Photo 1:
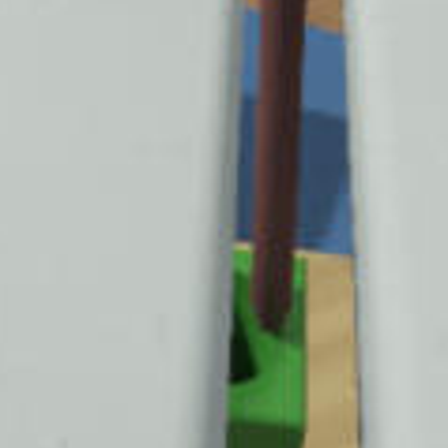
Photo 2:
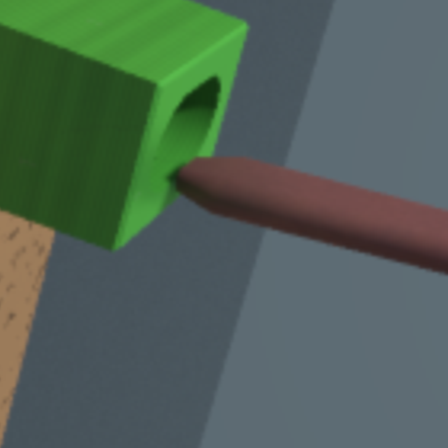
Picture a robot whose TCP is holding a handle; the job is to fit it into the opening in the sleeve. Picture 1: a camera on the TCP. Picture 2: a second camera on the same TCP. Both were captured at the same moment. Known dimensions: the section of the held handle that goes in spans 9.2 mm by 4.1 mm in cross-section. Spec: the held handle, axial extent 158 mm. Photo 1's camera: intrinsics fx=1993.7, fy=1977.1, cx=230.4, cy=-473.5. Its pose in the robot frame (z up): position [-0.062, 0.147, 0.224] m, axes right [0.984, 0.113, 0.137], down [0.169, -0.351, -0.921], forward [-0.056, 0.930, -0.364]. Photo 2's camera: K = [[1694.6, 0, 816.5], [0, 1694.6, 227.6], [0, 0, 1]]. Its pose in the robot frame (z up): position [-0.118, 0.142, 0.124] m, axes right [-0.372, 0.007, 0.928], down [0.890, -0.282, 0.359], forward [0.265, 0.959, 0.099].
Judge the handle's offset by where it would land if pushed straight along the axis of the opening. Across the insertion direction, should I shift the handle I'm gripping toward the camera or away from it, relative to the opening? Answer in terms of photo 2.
I should shift it toward the camera.
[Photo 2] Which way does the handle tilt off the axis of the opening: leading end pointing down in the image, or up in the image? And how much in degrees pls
down, 6 deg
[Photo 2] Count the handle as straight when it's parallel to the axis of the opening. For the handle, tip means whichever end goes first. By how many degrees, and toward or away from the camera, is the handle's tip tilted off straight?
2 degrees, away from the camera.
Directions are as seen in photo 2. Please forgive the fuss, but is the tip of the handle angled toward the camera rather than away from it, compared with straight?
No
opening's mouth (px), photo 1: (219, 324)
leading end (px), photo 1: (270, 312)
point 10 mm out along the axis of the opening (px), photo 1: (233, 243)
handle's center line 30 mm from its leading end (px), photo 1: (280, 59)
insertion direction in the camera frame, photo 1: [-0.14, 0.92, 0.36]
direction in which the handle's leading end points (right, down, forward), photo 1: [-0.02, 0.93, 0.36]
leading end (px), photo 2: (186, 174)
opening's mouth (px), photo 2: (186, 133)
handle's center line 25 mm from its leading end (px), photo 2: (435, 239)
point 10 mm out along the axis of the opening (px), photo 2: (286, 170)
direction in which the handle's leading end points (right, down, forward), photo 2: [-0.96, -0.26, -0.07]
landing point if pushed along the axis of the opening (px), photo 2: (181, 172)
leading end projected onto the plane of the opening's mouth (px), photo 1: (270, 316)
